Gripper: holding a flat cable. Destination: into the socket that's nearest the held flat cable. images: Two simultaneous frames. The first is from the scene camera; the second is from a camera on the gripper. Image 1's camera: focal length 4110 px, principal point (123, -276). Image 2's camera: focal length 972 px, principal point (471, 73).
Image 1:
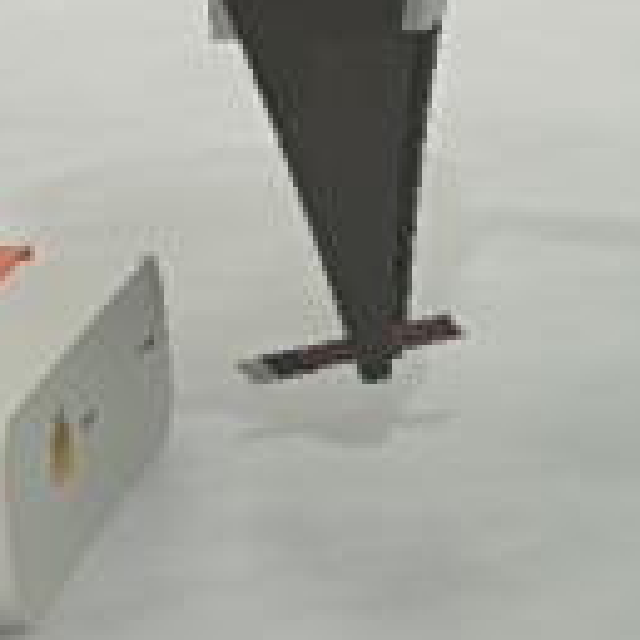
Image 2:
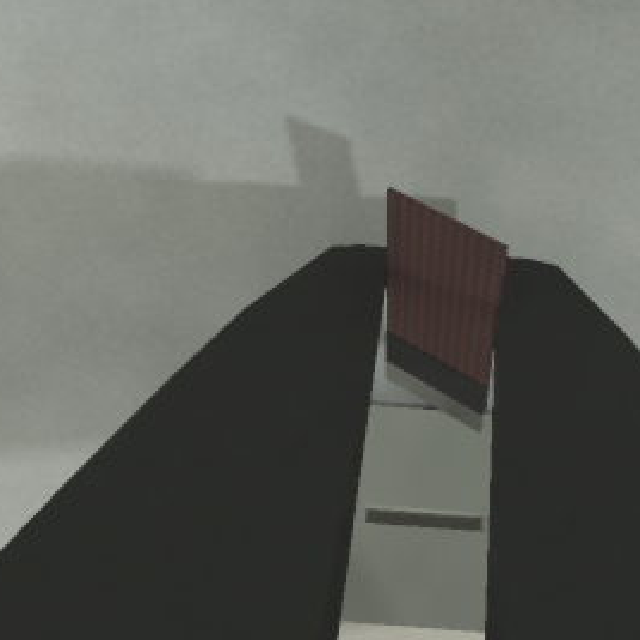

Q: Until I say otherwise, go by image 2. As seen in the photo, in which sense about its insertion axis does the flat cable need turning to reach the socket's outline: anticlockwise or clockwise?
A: anticlockwise
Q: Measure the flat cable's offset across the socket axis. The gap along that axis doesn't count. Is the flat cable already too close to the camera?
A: No
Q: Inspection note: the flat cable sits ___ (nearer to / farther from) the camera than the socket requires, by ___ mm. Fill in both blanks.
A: Farther from, 4.7 mm
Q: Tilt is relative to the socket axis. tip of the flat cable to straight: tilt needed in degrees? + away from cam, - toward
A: -10.1°
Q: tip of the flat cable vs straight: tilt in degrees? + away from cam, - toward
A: +10.1°
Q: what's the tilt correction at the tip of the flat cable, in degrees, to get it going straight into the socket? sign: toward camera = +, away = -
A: +10.1°
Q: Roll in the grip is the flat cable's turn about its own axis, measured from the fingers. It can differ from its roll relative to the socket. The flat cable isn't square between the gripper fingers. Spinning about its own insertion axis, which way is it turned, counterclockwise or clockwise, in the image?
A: clockwise
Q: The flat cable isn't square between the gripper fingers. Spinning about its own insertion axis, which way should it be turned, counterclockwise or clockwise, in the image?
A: counterclockwise
